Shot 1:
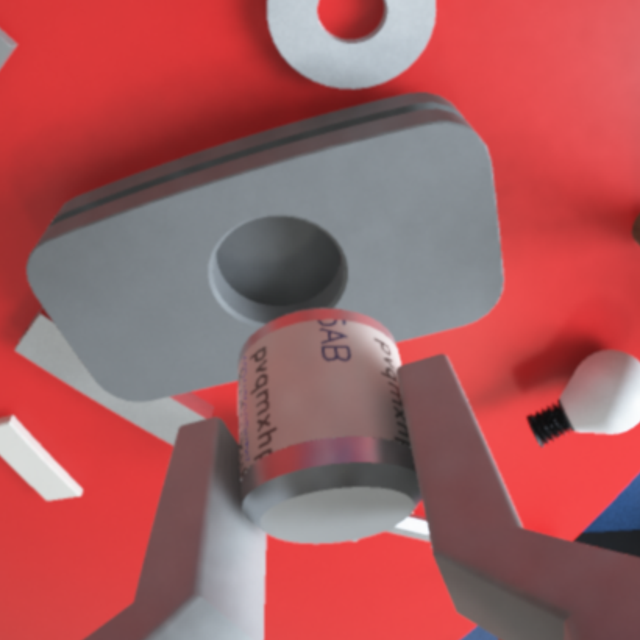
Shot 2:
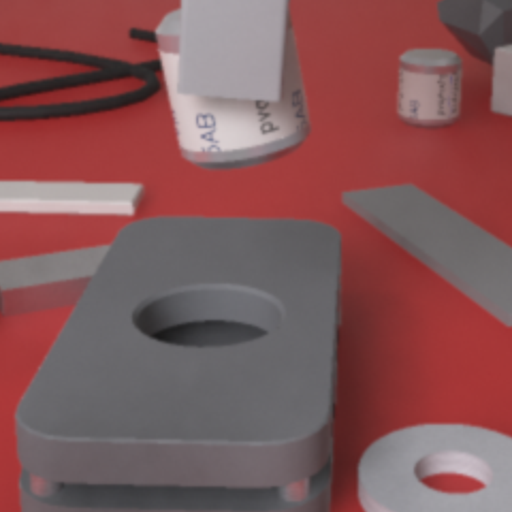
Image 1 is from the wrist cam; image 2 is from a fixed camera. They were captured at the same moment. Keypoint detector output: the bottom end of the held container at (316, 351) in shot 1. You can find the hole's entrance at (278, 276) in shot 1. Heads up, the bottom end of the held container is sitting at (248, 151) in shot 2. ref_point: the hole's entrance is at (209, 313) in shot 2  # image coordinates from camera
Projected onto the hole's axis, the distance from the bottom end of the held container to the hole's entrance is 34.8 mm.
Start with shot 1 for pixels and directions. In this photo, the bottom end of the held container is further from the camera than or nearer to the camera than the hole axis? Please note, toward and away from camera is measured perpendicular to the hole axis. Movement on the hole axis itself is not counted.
Nearer
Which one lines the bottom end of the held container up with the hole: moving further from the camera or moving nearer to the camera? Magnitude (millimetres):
Further, 10.7 mm
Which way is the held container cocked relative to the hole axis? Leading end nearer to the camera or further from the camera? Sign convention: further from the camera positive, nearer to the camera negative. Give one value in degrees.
-10
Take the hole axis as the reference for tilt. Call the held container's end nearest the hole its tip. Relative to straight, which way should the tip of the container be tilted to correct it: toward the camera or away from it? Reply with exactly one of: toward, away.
away
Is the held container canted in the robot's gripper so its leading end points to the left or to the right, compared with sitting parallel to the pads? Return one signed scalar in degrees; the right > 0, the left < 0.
1
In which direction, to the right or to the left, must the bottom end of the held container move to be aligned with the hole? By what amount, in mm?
Left, 6.3 mm
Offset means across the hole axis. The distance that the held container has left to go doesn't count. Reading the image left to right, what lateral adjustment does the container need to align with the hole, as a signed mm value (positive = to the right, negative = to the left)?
-6.3 mm
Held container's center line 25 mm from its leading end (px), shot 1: (337, 513)
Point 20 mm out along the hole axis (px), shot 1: (276, 340)
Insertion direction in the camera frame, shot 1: [-0.09, -0.64, 0.76]
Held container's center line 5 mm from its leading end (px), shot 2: (243, 124)
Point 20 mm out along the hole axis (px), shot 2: (208, 213)
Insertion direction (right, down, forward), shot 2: [-0.02, 0.96, 0.26]
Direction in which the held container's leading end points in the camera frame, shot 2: [0.16, 0.95, 0.26]
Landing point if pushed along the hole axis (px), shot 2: (249, 335)
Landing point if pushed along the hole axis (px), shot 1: (309, 230)
